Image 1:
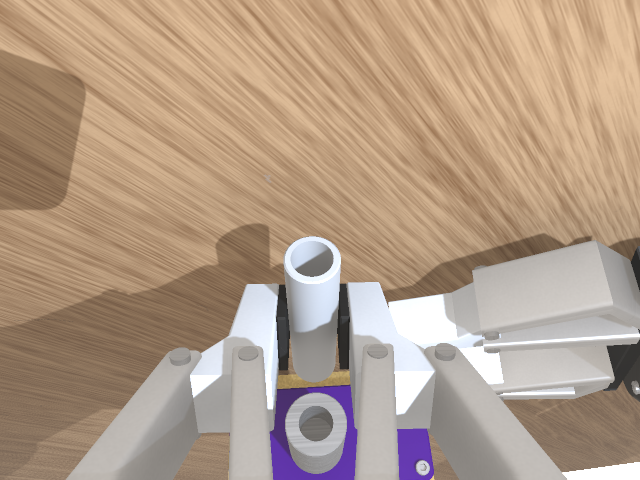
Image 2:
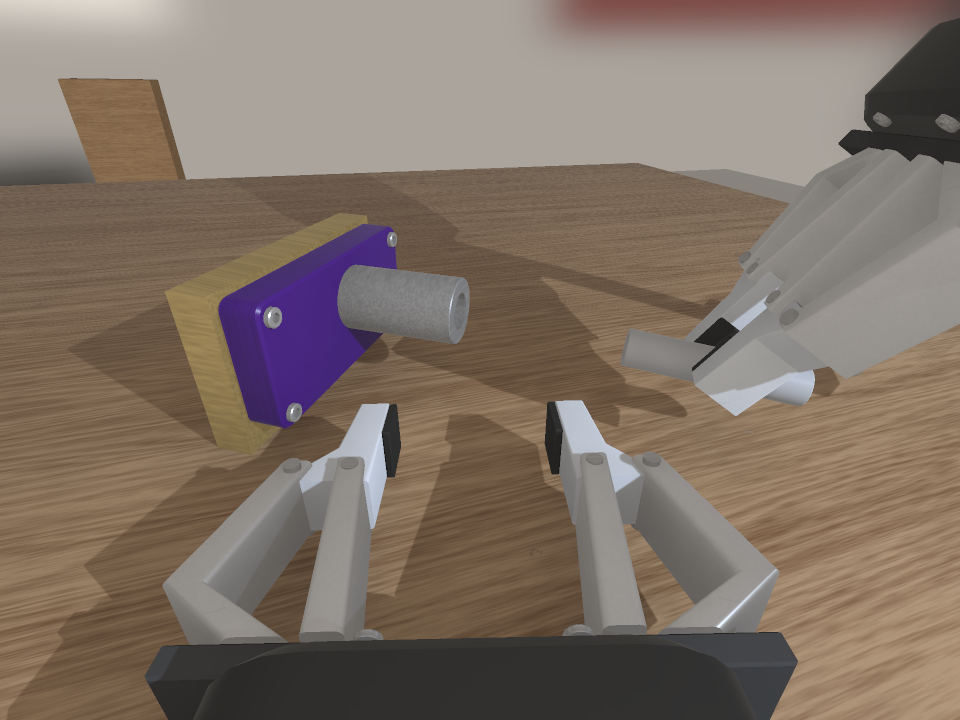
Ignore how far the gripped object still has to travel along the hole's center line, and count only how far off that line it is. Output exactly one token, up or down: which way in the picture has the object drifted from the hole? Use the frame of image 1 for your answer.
up
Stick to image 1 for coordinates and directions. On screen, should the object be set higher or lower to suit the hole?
lower
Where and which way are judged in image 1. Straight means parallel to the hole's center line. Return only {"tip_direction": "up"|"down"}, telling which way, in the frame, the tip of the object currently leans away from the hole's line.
{"tip_direction": "down"}
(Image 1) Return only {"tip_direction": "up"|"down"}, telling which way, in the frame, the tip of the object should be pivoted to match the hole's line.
{"tip_direction": "up"}
